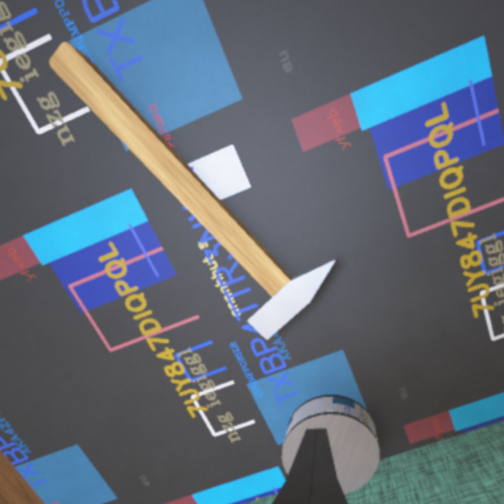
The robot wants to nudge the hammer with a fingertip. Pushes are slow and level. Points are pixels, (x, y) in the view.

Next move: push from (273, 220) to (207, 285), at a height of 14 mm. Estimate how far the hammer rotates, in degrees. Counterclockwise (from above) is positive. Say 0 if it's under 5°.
49
